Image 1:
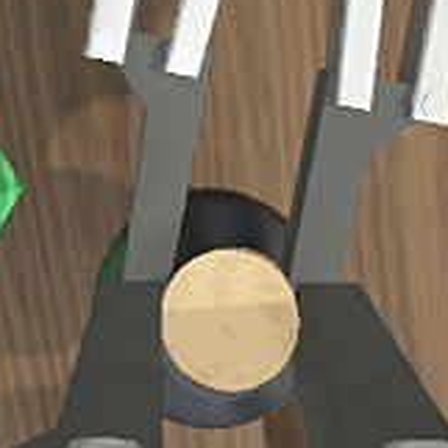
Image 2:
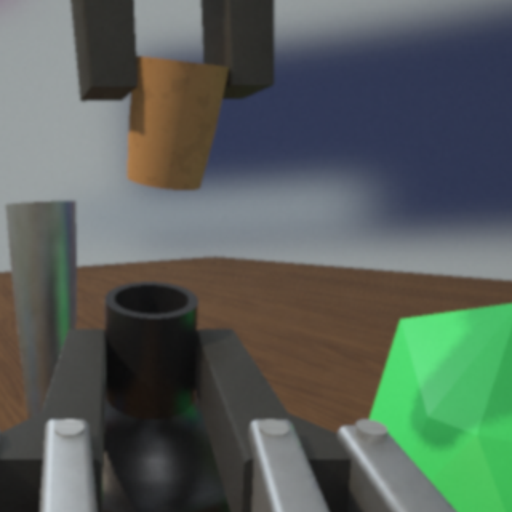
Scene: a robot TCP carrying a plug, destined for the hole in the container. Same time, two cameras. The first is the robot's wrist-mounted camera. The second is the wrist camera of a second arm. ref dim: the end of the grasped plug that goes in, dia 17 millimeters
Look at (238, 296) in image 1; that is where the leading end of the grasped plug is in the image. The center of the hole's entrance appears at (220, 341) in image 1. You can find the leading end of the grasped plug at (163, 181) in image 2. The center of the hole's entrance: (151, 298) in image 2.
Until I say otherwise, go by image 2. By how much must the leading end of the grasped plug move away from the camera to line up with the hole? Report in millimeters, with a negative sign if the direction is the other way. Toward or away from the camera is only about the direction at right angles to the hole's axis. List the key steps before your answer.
Leading end at (163, 181), hole at (151, 298)
Gap along the axis ≈ 29.9 mm
Pushed straight in, it lands at (160, 320)
Its miss has a component of 21.8 px toward the camera
Scale that way ≈ 1.85 px/mm
Offset = 21.8 / 1.85 = 11.8 mm
So: 11.8
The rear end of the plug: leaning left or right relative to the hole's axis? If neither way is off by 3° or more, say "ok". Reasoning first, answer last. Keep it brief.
Leading end at (163, 181)
20 mm back along its center line: (178, 79)
If it were straight, that would be at (165, 79)
The difference has a component of 12.7 px right
At about 5.26 px/mm, that's 12.7 / 5.26 = 2.4 mm
Its rear end leans asin(2.4 / 20) = 7° that way, so its leading end points left
So: right
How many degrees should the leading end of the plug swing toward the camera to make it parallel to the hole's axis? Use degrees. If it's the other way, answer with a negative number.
-1
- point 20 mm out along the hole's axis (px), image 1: (227, 363)
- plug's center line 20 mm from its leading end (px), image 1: (230, 316)
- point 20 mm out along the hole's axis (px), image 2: (152, 214)
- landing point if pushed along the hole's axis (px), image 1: (226, 273)
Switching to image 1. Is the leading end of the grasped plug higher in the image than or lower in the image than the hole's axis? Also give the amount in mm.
higher, 11.9 mm
